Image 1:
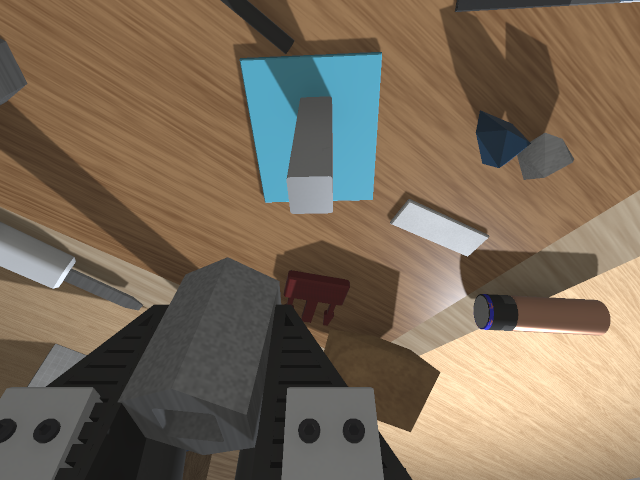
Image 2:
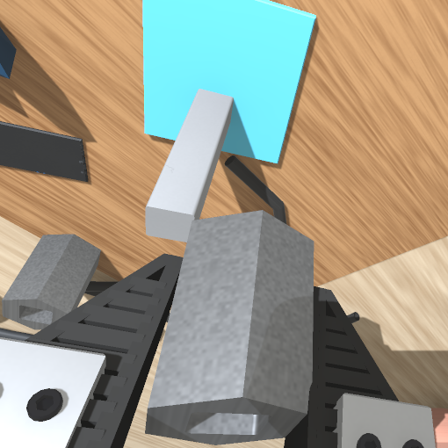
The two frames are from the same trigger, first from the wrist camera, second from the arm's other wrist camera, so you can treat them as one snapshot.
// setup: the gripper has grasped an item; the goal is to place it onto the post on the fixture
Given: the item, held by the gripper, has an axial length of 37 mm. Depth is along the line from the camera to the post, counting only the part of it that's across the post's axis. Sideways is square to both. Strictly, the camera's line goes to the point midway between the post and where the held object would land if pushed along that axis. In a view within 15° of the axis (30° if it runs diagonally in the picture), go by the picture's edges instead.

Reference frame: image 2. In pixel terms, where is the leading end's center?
(249, 249)
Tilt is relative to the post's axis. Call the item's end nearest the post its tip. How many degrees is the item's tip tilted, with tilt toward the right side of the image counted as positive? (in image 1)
4°
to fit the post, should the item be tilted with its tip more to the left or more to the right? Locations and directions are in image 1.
left
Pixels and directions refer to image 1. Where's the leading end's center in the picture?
(236, 295)
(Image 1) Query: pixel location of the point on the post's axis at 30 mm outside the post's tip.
(304, 273)
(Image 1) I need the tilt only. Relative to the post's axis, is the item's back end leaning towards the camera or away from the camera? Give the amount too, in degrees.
Towards, 2°
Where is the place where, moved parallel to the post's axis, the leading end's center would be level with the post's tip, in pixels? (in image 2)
(260, 191)
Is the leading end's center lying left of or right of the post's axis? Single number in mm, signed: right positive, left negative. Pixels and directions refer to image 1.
-16
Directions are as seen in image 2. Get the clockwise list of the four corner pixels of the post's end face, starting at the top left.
(145, 205), (194, 215), (191, 243), (145, 235)
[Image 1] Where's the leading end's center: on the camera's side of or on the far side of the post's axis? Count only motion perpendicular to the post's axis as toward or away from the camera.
Far side
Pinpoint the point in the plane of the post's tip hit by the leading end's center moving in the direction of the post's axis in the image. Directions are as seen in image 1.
(247, 250)
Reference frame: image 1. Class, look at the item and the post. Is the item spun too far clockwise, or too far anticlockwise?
clockwise
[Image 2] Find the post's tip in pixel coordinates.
(169, 225)
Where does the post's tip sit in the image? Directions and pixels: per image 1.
(310, 195)
